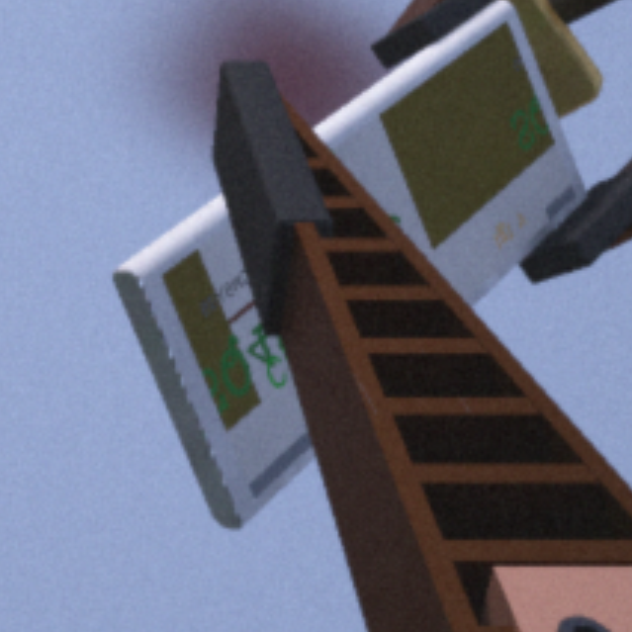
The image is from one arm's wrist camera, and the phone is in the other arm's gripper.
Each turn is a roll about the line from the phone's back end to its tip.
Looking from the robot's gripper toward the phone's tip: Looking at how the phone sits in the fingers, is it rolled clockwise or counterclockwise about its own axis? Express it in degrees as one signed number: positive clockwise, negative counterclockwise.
-16
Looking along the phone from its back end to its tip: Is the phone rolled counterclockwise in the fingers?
yes
